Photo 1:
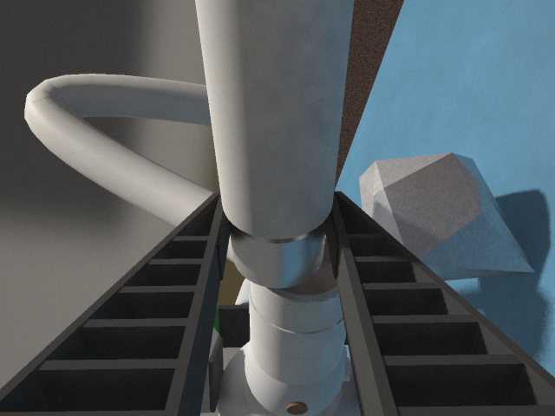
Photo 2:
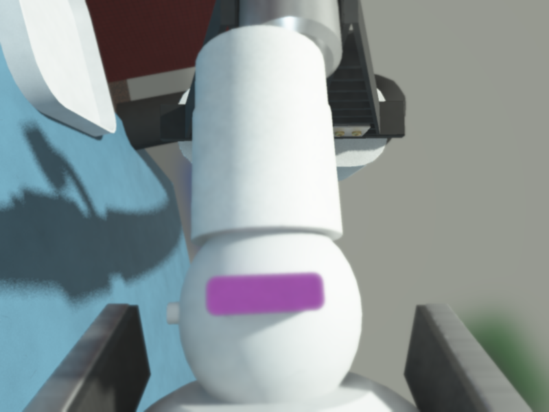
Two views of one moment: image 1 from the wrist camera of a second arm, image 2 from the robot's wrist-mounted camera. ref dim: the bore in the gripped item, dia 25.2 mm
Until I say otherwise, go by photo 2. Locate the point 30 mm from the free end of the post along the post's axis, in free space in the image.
[294, 183]
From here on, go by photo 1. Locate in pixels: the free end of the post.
[278, 255]
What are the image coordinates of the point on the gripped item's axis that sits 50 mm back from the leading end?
[295, 356]
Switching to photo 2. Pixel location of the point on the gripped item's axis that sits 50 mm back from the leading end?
[269, 288]
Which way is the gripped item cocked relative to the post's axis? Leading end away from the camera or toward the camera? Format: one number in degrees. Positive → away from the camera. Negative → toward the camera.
-4
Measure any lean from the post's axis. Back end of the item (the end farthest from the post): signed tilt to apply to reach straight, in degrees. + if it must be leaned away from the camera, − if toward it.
-4°
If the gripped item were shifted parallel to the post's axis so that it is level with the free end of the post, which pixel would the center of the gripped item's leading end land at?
[260, 66]
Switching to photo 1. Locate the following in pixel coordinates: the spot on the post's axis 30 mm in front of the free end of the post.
[278, 315]
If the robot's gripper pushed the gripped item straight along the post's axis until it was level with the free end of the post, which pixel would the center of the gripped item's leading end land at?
[304, 255]
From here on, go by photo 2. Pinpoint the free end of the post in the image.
[290, 65]
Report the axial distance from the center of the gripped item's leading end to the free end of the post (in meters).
0.0014 m
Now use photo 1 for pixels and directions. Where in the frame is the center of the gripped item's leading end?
[303, 258]
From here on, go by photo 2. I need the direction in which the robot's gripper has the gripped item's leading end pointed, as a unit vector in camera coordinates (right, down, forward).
[-0.05, -0.97, 0.24]
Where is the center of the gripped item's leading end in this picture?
[260, 71]
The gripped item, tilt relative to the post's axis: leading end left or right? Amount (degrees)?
Left, 2°
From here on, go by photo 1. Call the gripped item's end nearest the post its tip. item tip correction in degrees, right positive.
-2
